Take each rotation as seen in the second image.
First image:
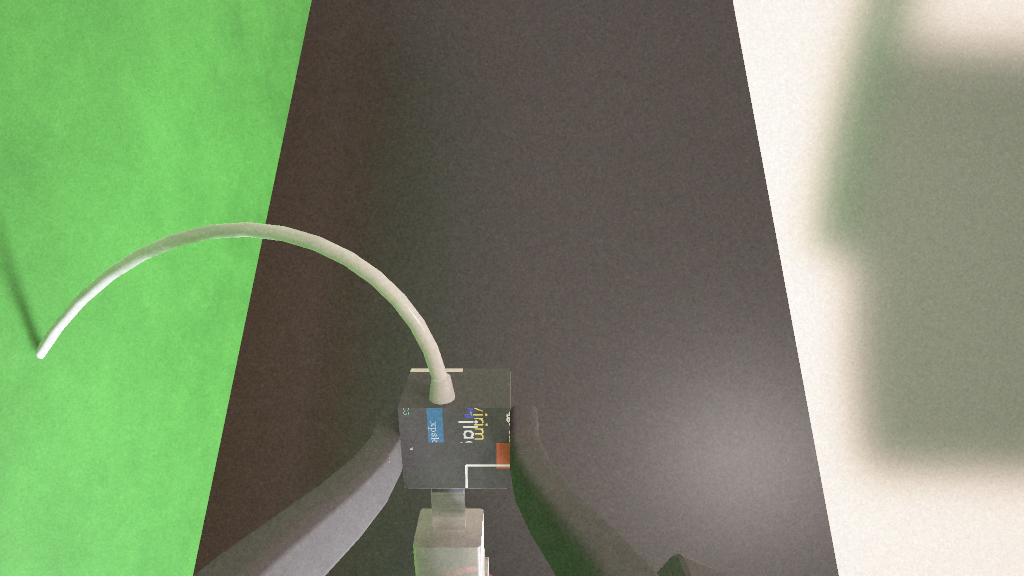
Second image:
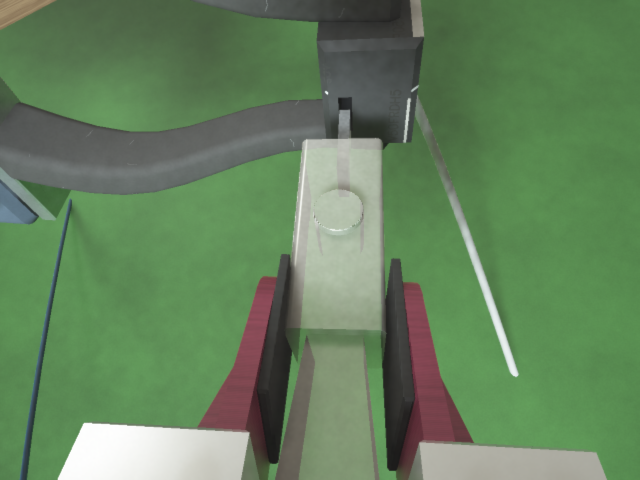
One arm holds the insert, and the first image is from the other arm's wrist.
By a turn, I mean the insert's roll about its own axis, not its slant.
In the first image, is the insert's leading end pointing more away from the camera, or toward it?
Toward
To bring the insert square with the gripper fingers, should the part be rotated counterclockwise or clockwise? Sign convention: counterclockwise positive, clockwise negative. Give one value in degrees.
-4
